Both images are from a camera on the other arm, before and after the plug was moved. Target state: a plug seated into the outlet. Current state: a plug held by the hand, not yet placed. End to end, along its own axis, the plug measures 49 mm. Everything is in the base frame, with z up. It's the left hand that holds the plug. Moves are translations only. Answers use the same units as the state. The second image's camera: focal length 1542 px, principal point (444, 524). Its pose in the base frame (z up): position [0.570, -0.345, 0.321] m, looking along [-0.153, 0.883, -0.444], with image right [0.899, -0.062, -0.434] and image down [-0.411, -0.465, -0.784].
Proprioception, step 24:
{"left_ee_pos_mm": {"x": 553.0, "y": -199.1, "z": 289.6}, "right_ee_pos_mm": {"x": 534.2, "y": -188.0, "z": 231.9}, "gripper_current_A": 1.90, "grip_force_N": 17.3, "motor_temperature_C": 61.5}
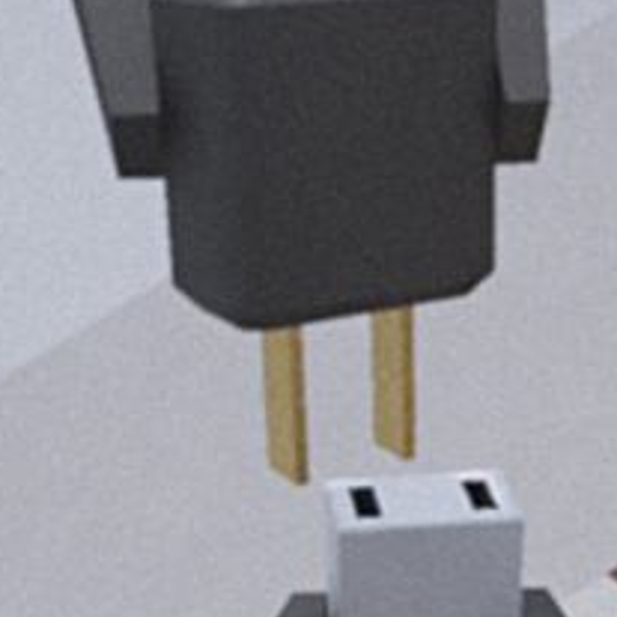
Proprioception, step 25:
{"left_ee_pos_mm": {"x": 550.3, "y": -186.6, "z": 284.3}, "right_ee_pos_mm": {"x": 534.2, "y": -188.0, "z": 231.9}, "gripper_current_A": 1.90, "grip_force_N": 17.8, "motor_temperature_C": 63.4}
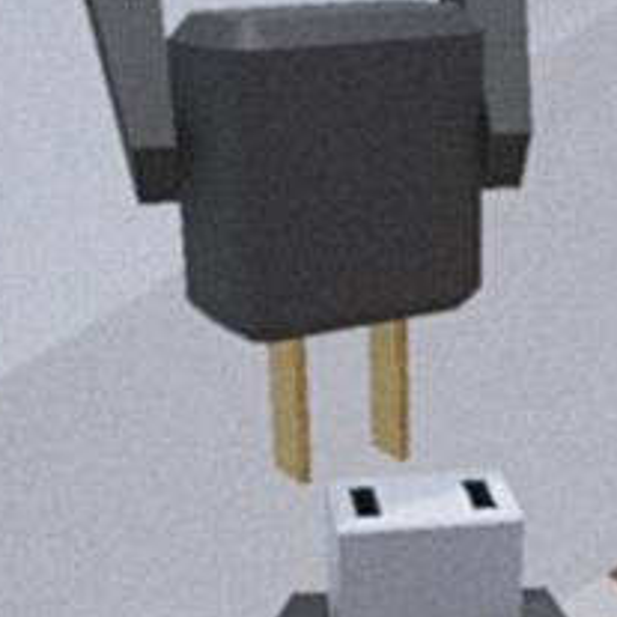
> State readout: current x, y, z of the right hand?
{"x": 534.2, "y": -188.0, "z": 231.9}
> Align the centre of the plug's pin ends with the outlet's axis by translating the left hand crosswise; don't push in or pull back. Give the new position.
{"x": 558.1, "y": -194.1, "z": 280.4}
